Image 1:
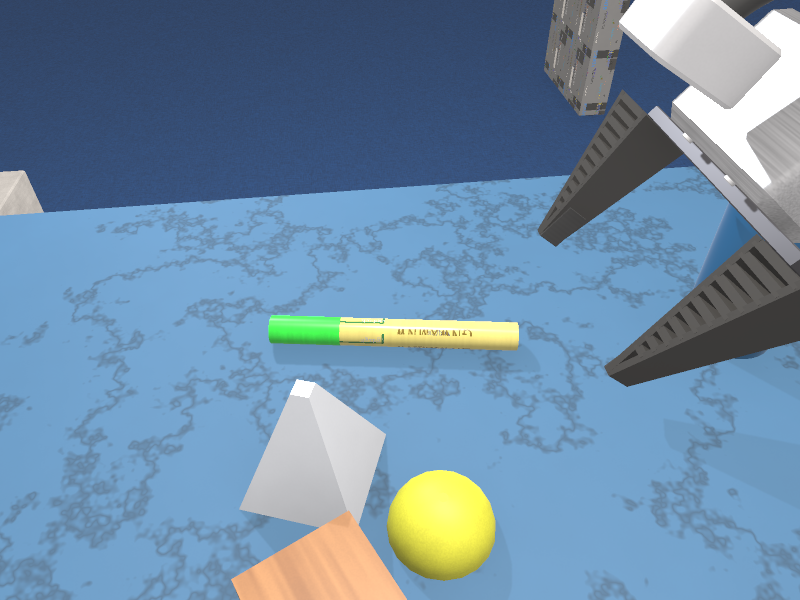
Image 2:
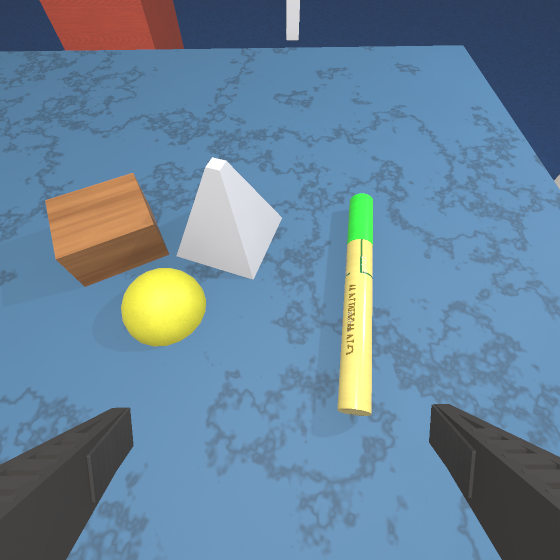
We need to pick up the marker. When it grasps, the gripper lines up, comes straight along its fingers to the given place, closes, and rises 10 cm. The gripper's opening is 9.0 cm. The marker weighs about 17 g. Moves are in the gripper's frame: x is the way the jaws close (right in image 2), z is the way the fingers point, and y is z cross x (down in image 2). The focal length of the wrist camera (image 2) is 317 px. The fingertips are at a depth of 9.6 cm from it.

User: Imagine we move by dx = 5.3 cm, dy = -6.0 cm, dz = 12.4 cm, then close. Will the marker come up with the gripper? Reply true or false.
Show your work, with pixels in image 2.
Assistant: Open fingertips: (291, 228) and (427, 226)
Their height above the table: 1.0 cm
Way in: clear.
The fingers overlap it by 1.3 cm from their tips.
Width at the pads: 1.6 cm
Once gripped, the pads press on it about 10° from head-on.
Weight: about 17 g
Center of mass: (358, 286)
The pads can hold that.
Answer: true
